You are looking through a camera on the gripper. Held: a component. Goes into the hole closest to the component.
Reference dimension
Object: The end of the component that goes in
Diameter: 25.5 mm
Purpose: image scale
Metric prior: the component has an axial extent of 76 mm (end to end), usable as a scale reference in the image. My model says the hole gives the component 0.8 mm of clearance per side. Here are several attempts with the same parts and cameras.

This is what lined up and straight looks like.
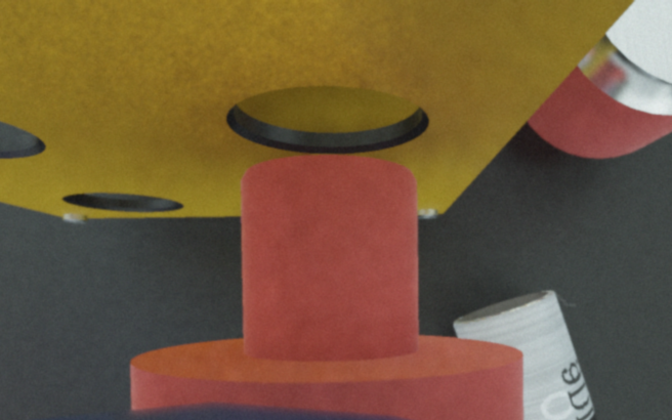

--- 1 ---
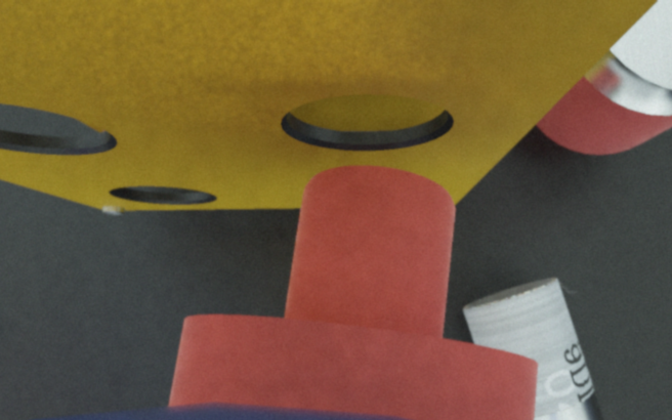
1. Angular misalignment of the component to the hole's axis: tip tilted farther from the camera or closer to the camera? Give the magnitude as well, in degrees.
Farther, 11.3°

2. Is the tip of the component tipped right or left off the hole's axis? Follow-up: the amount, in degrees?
Right, 7.6°

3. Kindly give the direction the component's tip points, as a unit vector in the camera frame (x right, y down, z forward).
[0.12, -0.98, 0.16]

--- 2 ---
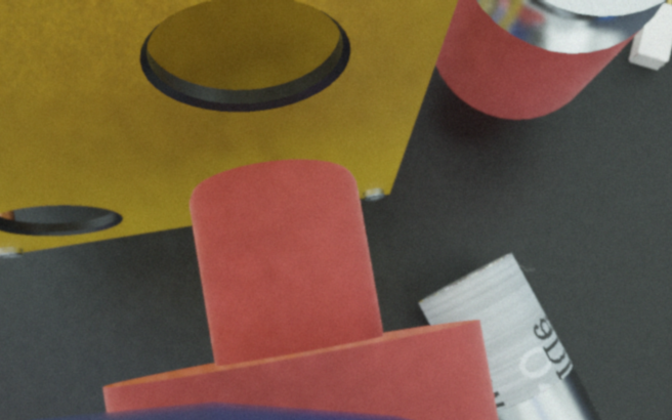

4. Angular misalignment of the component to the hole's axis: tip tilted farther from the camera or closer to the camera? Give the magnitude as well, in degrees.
0.0°

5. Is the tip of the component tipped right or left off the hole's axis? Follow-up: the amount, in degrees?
0.0°

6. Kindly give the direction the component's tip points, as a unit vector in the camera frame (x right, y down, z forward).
[-0.17, -0.98, 0.04]

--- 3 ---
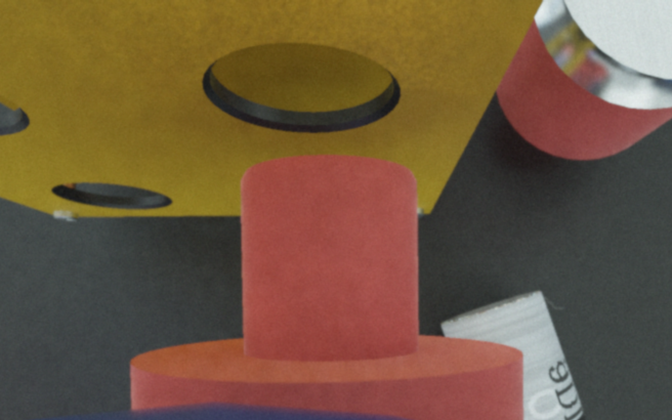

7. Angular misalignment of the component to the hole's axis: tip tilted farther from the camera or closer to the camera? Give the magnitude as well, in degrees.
Closer, 3.3°

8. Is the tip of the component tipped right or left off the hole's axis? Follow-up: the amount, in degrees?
Left, 0.6°

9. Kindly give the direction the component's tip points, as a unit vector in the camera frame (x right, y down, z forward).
[-0.01, -1.00, -0.03]

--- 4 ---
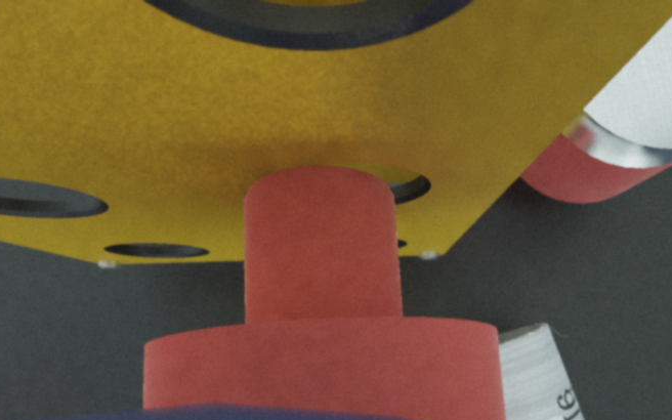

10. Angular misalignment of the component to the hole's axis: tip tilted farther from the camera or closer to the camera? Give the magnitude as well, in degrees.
Farther, 7.9°

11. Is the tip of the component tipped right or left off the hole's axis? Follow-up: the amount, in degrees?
Left, 1.3°

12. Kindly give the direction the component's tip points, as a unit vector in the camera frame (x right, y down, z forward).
[-0.06, -0.98, 0.18]

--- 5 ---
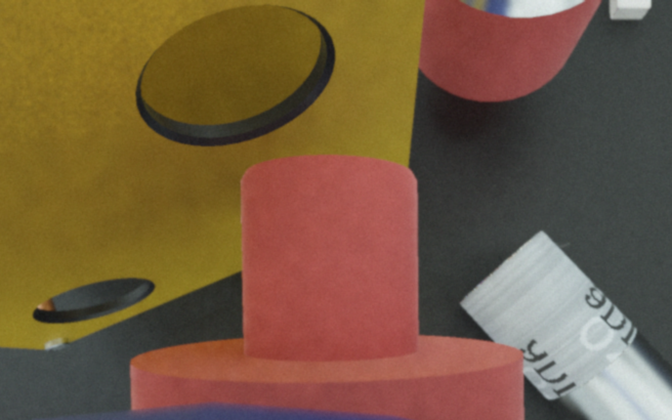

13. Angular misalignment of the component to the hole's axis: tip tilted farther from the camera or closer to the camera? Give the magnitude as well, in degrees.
Closer, 9.6°

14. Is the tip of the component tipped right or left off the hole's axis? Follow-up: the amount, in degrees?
Right, 22.1°

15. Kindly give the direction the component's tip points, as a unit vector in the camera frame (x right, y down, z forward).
[-0.01, -1.00, -0.03]

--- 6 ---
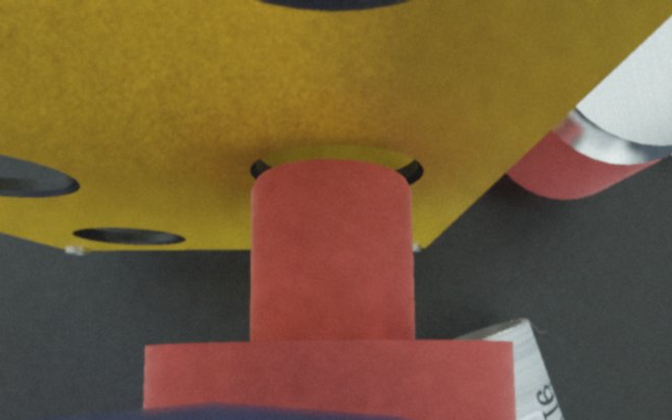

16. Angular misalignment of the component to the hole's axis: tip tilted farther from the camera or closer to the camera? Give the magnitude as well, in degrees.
Farther, 3.5°

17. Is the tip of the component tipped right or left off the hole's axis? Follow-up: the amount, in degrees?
Right, 0.2°

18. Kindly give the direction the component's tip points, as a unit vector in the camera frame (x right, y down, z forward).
[-0.01, -1.00, 0.09]

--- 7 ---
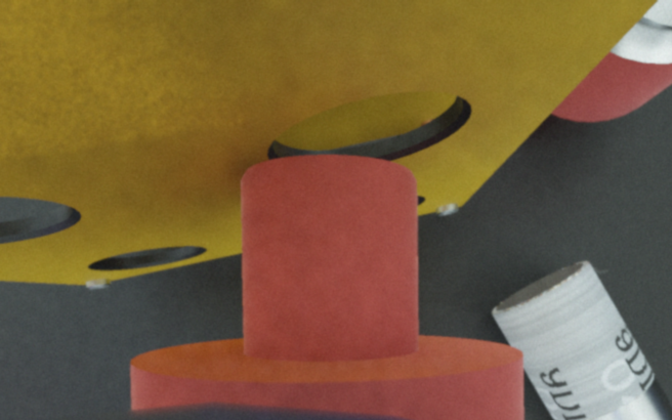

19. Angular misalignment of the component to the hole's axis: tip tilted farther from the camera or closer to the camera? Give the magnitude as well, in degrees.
Closer, 0.7°

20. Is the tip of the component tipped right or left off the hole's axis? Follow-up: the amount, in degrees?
Right, 11.3°

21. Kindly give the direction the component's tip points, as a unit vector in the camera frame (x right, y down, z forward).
[-0.01, -1.00, -0.03]
